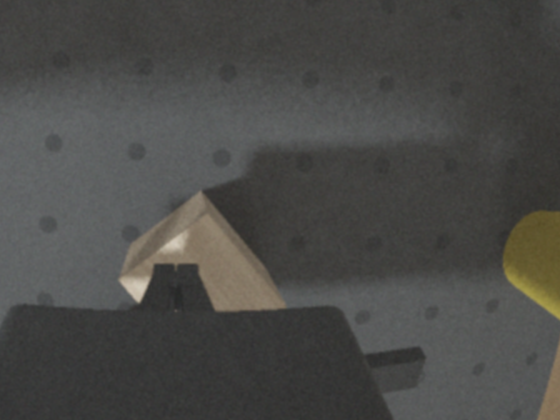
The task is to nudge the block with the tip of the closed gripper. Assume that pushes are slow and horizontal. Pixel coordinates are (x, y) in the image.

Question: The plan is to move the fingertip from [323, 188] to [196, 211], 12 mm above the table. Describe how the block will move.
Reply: It slides, and turns counterclockwise by about 40° (seen from above).
